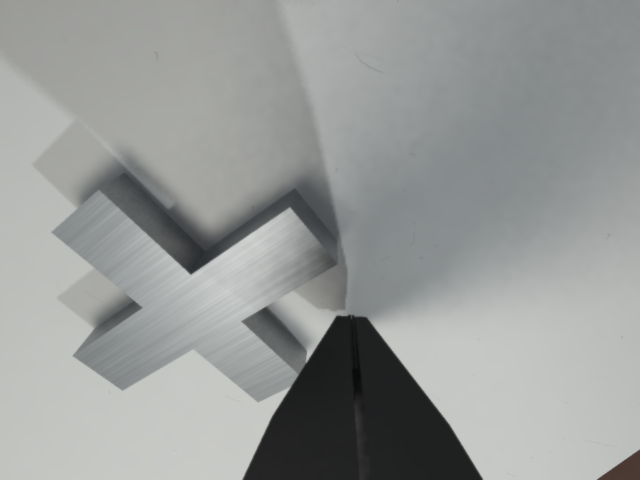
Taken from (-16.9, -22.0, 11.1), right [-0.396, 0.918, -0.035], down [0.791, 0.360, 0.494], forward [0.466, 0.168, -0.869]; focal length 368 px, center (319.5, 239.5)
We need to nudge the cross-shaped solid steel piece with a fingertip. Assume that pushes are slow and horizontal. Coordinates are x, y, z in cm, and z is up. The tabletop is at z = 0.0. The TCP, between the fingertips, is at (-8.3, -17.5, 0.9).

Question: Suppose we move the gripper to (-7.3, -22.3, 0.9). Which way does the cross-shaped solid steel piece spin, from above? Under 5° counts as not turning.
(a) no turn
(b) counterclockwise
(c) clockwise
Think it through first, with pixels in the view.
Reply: The push goes from (349, 331) to (218, 307).
In the view, it goes mostly left.
The center of mass is at (199, 300). Projected to the push's height, it's at (197, 304).
The push's line passes through the center of mass.
Pushing left, through the center of mass, slides it with almost no turn.
Answer: a
